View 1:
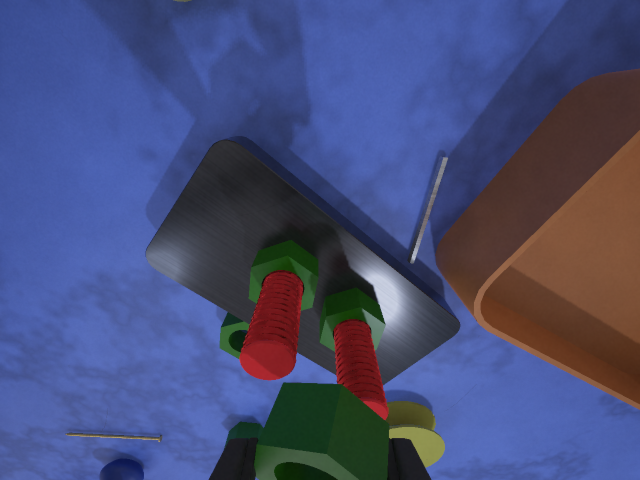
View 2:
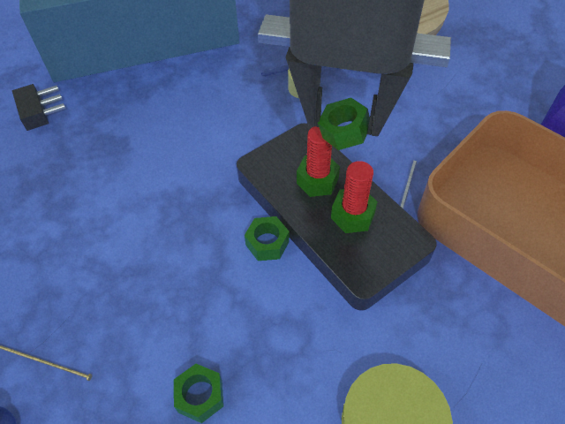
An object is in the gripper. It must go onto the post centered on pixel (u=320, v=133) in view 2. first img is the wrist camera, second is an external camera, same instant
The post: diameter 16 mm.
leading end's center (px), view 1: (328, 417)
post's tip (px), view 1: (267, 362)
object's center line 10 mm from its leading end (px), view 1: (317, 465)
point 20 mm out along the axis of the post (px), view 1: (249, 445)
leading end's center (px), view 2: (346, 131)
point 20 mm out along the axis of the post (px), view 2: (321, 110)
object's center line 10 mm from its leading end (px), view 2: (343, 120)
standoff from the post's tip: 11 mm
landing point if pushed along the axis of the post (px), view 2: (345, 144)
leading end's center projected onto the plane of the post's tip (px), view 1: (327, 376)
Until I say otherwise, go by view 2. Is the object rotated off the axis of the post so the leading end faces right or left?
right
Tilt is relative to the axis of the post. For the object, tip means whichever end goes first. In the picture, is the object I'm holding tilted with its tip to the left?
No
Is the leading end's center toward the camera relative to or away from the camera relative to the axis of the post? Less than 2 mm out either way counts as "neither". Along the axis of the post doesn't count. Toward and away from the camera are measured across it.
toward
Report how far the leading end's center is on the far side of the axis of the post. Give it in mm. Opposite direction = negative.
-7
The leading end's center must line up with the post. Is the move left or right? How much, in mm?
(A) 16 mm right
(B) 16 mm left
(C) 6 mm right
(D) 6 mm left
B
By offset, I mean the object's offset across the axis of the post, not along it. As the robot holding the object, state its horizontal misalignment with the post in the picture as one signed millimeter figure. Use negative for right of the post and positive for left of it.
-16 mm
